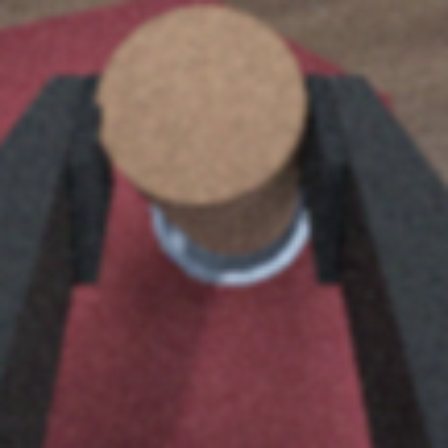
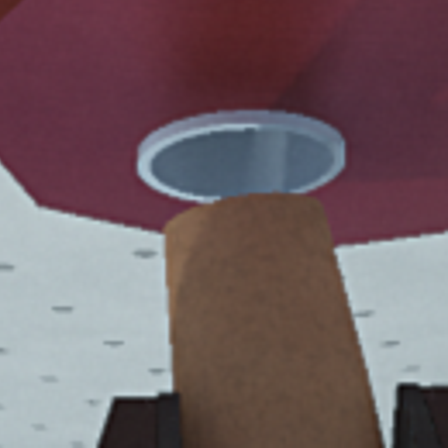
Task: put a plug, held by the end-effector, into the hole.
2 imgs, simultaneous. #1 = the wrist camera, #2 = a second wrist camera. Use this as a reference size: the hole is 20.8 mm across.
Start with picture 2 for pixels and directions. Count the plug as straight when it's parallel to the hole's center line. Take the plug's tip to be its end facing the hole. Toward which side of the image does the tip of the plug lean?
Left
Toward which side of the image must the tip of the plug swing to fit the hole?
Right
